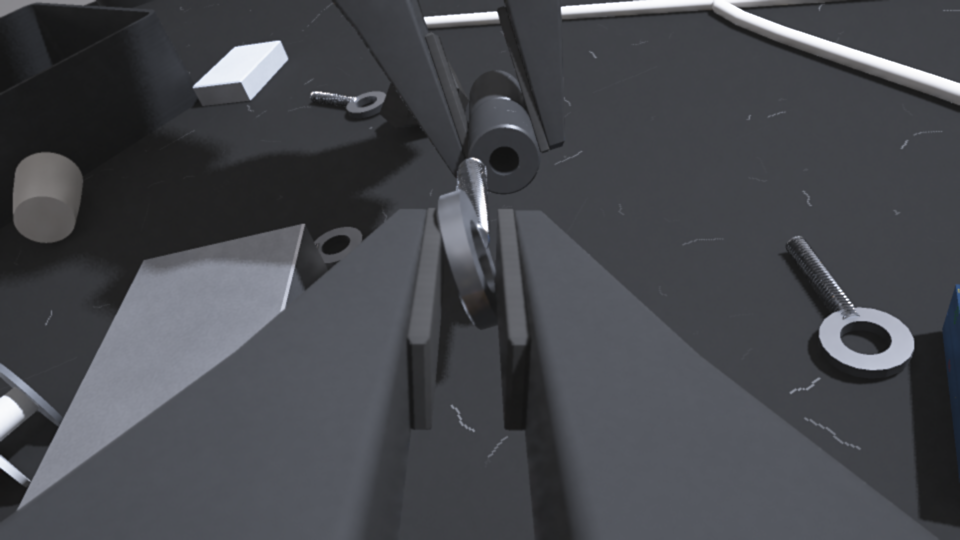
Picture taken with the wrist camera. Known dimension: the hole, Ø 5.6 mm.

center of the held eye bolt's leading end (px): (472, 171)
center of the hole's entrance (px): (504, 160)
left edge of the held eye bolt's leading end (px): (457, 172)
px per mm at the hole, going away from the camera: 5.2
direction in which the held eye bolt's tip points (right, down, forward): [-0.01, -0.45, 0.89]
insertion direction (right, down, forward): [-0.01, -0.45, 0.89]
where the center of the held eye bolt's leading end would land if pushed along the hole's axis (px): (472, 152)
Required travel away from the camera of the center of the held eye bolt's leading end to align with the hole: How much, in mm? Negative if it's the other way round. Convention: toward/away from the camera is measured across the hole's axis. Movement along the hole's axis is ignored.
2
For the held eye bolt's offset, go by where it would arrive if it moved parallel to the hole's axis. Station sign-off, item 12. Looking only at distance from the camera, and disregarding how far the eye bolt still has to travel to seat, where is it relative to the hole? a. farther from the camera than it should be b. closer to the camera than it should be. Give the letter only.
b
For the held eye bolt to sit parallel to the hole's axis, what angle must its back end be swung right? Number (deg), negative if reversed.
0
